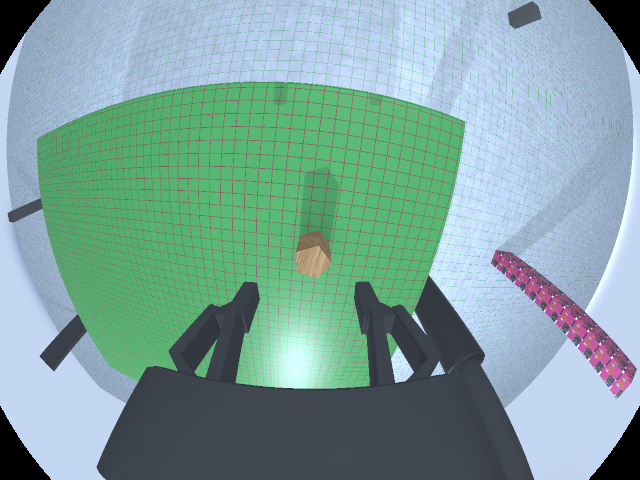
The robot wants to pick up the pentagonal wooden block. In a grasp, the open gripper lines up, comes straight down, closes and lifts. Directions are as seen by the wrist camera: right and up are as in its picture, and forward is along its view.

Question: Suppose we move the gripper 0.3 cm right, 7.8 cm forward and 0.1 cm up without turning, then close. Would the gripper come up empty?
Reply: Yes

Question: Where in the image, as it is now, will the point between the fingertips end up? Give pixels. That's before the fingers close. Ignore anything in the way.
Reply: (313, 274)

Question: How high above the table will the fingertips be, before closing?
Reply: 1.5 cm

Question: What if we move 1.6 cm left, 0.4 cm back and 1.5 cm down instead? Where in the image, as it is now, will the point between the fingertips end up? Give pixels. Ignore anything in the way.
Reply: (284, 312)

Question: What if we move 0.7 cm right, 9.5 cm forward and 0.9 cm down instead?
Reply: (317, 280)

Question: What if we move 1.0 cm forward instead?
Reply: (306, 288)

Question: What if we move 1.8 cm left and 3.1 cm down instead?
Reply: (282, 329)
